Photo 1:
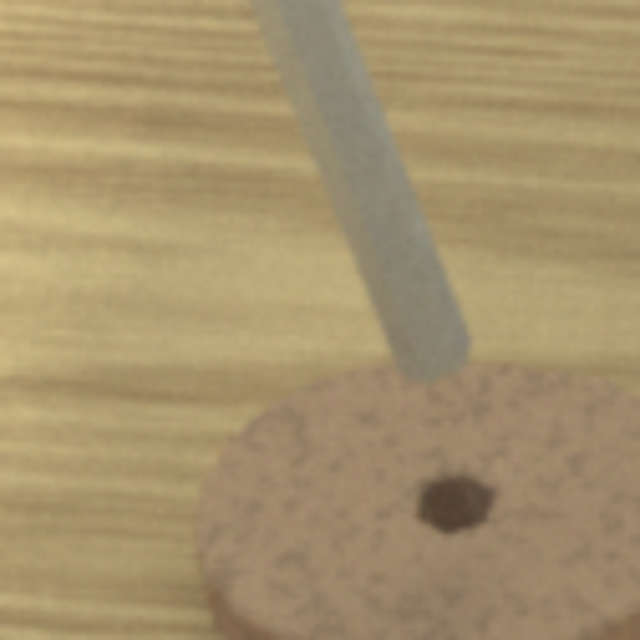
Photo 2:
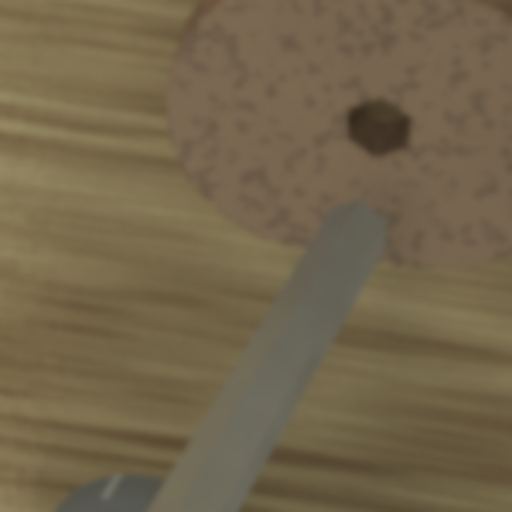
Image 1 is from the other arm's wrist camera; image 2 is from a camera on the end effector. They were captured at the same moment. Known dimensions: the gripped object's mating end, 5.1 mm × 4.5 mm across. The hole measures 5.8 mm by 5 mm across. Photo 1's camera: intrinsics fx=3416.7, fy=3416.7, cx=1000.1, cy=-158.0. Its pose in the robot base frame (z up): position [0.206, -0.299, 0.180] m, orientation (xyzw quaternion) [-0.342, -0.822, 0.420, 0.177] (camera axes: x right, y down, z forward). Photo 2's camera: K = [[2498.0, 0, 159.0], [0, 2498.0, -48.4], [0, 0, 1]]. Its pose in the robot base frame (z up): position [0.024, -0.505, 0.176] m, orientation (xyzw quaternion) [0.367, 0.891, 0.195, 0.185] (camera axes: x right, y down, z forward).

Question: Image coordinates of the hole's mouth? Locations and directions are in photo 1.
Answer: (455, 500)
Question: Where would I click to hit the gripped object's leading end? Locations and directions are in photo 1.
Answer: (437, 360)
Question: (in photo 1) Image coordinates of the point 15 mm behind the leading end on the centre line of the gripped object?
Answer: (370, 191)
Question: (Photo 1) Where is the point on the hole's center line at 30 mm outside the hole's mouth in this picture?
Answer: (412, 169)
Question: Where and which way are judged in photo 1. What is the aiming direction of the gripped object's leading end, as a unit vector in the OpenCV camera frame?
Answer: [0.19, 0.81, 0.56]
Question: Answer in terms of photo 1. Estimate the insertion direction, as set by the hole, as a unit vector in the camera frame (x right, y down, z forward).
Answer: [0.00, 0.81, 0.59]
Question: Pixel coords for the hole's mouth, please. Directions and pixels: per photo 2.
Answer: (378, 130)
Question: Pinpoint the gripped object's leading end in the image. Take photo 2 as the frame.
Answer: (359, 225)
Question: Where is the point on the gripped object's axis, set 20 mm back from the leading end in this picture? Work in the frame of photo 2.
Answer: (270, 378)
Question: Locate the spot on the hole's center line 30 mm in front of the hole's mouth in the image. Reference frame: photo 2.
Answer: (331, 361)
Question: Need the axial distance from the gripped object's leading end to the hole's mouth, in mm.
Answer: 13.2
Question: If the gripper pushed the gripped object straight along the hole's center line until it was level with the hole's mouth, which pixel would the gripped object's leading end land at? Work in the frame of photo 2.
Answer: (378, 131)
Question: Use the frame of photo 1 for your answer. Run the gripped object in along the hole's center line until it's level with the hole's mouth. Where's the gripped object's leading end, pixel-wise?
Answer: (455, 500)
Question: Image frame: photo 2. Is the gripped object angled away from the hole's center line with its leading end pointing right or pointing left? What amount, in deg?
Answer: 11° right
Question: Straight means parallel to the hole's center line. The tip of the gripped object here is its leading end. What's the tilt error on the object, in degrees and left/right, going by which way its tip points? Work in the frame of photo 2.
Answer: 11° right
